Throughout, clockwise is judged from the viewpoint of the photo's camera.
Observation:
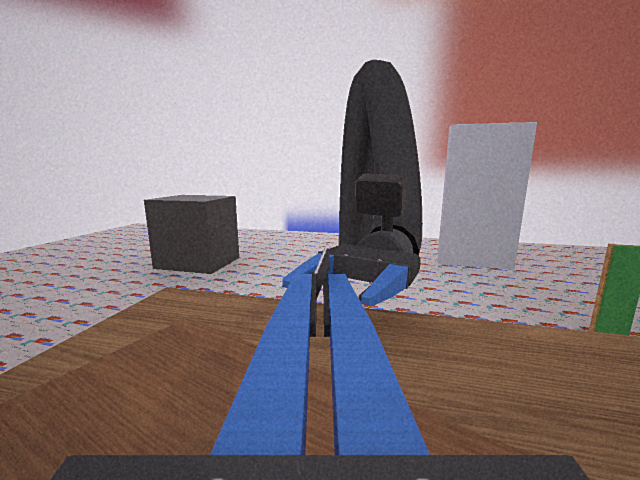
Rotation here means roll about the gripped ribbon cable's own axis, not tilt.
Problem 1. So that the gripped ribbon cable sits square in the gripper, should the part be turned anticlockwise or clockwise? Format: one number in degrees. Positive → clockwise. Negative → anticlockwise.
-21
